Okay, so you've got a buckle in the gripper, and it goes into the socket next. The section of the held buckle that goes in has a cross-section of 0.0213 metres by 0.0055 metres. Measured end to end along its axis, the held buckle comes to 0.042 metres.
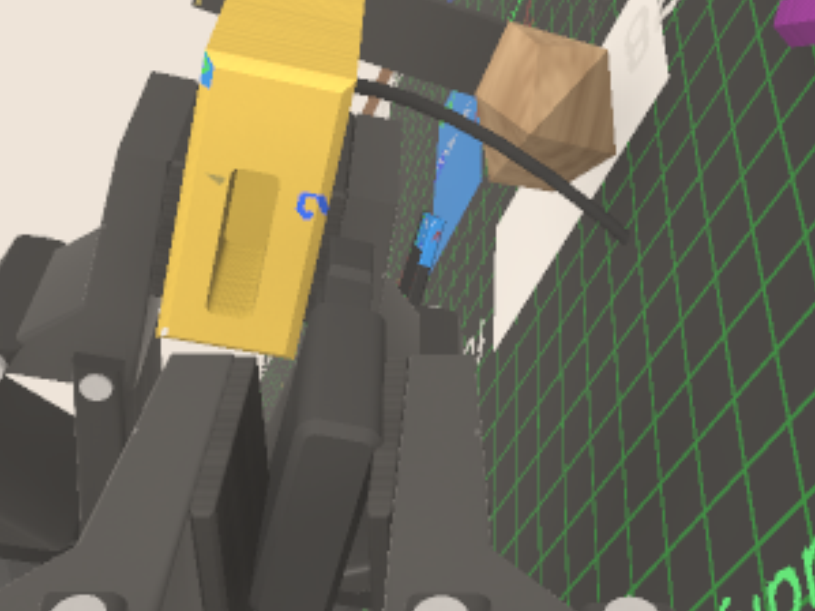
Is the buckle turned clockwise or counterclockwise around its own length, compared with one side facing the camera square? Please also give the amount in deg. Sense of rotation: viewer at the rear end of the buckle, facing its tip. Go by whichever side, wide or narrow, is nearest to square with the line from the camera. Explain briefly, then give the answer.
Across its tip, its midline runs from x=314, y=298 to x=356, y=307
Square to the camera, that would run from x=313, y=301 to x=357, y=304
So it's rolled about 8° clockwise
Answer: 8° clockwise

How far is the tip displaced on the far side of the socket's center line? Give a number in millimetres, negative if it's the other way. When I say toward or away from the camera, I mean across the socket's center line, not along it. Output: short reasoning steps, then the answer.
Tip at x=335, y=303, socket at x=242, y=245
Gap along the axis ≈ 6.9 mm
Pushed straight in, it lands at x=338, y=275
Its miss has a component of 14.9 px away from the camera
Scale that way ≈ 6.61 px/mm
Offset = 14.9 / 6.61 = 2.3 mm
Answer: 2.3

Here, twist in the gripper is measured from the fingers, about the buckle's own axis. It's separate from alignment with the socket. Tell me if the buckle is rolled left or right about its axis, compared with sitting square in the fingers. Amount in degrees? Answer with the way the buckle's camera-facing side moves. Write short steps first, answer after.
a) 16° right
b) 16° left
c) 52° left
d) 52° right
Across its tip, its midline runs from x=314, y=298 to x=356, y=307
Square in the fingers, that would run from x=313, y=303 to x=357, y=302
So it's rolled about 16° right
Answer: a

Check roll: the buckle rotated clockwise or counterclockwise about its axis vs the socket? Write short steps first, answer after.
Across its tip, its midline runs from x=314, y=298 to x=356, y=307
Matched to the socket, that would run from x=314, y=299 to x=357, y=306
So it's rolled about 2° clockwise
Answer: Clockwise

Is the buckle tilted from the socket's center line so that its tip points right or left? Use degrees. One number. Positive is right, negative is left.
0

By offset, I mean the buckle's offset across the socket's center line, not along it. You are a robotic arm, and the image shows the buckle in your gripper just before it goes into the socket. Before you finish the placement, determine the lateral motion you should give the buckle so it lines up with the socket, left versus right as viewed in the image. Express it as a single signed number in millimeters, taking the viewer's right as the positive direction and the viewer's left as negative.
-13.0 mm

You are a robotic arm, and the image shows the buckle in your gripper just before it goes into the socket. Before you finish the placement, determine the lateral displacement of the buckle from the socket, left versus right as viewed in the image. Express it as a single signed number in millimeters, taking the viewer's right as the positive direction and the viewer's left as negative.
+13.0 mm
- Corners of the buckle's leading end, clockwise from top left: x=331, y=234, x=374, y=243, x=339, y=368, x=298, y=360
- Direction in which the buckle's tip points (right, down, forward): [-0.07, -0.40, 0.91]
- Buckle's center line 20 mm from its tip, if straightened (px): x=326, y=398
